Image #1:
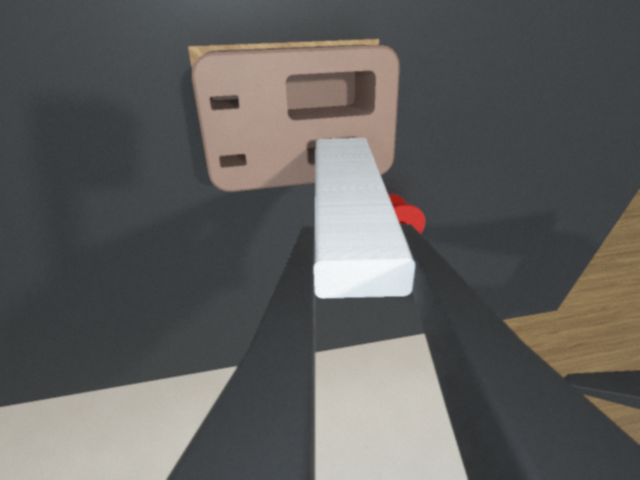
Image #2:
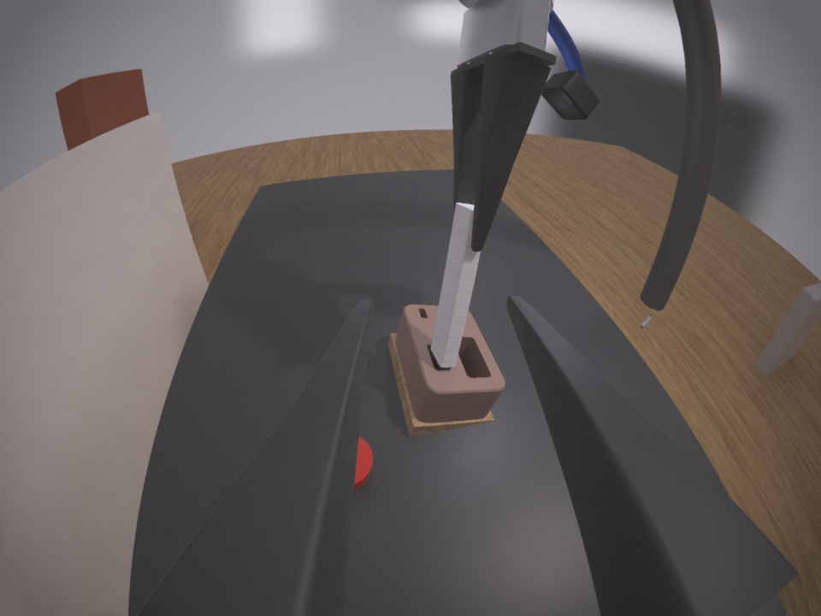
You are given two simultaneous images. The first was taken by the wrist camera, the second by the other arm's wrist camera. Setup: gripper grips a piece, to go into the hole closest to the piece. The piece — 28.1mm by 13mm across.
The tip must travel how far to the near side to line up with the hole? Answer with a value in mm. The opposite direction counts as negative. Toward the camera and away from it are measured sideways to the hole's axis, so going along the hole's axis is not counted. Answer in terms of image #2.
-2.7
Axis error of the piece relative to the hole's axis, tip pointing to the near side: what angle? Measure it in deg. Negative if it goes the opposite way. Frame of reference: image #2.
9
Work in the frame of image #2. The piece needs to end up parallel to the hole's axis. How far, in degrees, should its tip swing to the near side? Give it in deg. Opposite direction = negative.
-9
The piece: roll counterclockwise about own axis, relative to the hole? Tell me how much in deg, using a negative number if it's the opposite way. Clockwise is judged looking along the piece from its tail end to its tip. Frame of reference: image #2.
0
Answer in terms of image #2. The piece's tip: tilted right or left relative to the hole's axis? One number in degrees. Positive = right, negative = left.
9
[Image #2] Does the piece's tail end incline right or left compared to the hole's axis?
Left
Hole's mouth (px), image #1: (332, 151)
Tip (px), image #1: (341, 150)
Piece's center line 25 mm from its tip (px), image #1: (344, 165)
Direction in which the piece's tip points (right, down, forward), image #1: [-0.01, -0.51, 0.86]
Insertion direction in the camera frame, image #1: [-0.22, -0.45, 0.86]
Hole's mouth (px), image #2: (438, 356)
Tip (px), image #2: (442, 357)
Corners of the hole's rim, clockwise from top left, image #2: (426, 344), (441, 344), (451, 369), (435, 369)
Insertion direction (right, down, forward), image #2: [-0.22, 0.77, 0.59]
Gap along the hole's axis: 3.3 mm
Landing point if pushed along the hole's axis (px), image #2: (441, 359)
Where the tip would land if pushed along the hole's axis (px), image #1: (339, 148)
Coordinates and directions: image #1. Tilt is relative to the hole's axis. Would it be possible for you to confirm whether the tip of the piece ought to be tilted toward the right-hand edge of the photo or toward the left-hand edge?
It ought to be tilted toward the left-hand edge.
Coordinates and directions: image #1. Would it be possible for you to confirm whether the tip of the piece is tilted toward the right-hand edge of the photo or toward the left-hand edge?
It is tilted toward the right-hand edge.
